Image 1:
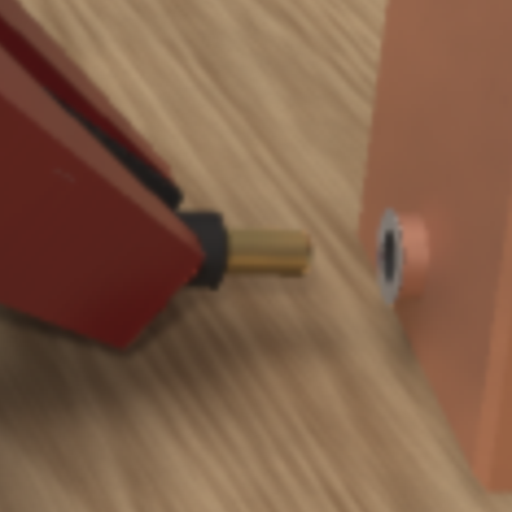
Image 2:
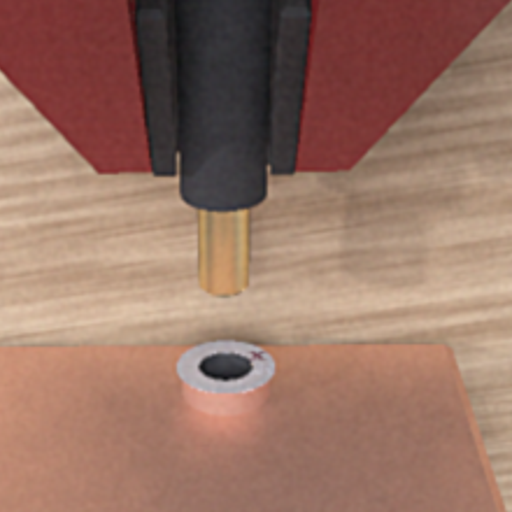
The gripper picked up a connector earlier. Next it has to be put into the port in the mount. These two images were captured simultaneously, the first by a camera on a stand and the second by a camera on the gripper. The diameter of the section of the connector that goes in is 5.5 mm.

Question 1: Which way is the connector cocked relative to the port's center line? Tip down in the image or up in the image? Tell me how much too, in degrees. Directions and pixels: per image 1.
0 deg

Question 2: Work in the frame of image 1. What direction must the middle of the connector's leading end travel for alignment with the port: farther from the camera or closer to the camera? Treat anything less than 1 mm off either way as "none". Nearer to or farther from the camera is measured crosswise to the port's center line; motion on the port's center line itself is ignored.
none

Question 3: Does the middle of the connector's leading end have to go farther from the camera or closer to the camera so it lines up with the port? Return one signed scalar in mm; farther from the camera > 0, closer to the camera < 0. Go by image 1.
0.2
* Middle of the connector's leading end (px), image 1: (308, 253)
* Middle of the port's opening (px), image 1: (389, 256)
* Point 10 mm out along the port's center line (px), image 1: (307, 253)
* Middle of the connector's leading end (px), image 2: (223, 289)
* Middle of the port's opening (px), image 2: (225, 366)
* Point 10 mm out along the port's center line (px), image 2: (225, 288)
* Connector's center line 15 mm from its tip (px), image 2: (223, 156)
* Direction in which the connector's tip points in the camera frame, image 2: [0.02, 0.81, 0.59]
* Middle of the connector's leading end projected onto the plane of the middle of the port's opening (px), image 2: (224, 367)
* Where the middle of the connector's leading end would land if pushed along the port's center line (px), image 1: (390, 256)
